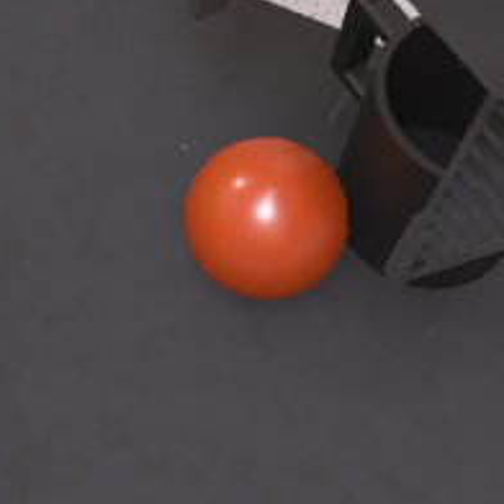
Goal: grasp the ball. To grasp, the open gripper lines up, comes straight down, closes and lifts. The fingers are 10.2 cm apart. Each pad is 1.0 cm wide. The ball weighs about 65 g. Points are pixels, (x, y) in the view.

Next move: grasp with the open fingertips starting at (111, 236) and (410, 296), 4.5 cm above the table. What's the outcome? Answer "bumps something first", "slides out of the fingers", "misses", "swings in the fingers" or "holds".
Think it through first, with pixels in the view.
Way in: clear.
The fingers overlap it by 0.5 cm from their tips.
They meet a corner or a slope.
That's too steep for friction to hold.
Answer: slides out of the fingers
